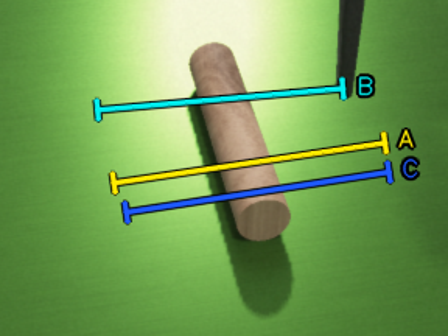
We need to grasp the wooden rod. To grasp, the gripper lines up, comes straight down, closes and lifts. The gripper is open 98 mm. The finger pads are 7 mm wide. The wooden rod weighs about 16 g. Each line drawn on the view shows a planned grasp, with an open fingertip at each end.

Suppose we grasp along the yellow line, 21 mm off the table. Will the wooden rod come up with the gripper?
No.
